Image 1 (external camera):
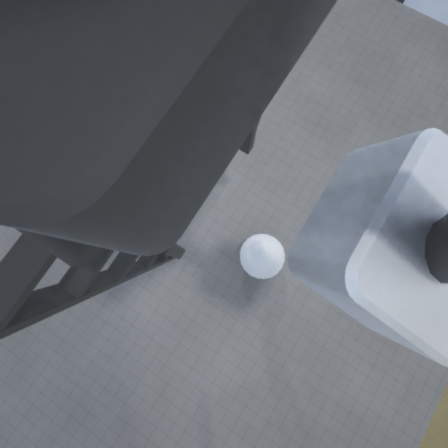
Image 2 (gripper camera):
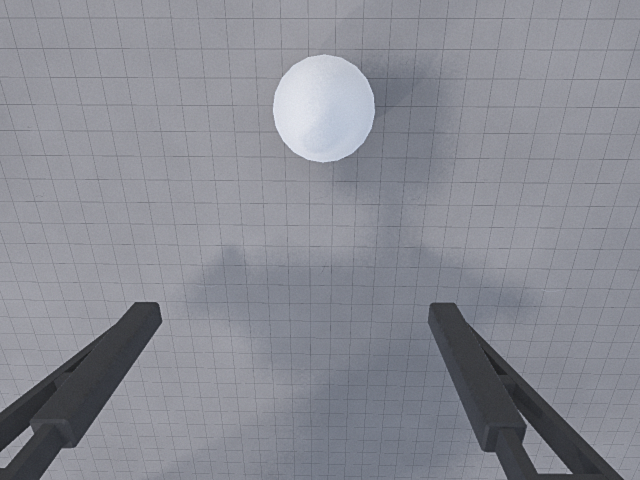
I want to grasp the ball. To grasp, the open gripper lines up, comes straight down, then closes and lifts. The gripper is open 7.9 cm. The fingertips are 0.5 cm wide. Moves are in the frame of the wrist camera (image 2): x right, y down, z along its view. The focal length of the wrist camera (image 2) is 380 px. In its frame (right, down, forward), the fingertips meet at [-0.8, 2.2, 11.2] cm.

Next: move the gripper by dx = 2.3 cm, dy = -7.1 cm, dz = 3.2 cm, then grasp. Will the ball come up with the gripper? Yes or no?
Yes

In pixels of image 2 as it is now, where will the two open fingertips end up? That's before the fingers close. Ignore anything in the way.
[255, 110] and [464, 108]

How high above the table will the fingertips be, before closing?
2.3 cm

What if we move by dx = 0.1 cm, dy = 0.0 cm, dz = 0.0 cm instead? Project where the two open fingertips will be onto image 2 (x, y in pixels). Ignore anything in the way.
[165, 312] and [432, 312]

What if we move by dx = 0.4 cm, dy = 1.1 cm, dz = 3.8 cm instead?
[210, 322] and [409, 323]

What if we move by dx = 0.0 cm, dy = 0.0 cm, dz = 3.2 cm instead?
[196, 296] and [403, 296]

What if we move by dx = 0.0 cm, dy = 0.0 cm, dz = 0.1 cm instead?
[162, 311] and [426, 311]

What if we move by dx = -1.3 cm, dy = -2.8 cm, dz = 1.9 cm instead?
[147, 220] and [375, 219]

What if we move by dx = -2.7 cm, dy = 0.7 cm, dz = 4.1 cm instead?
[137, 310] and [332, 310]

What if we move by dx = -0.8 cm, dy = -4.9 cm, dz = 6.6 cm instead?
[203, 181] and [371, 180]

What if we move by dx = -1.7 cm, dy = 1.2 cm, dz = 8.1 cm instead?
[194, 304] and [349, 305]
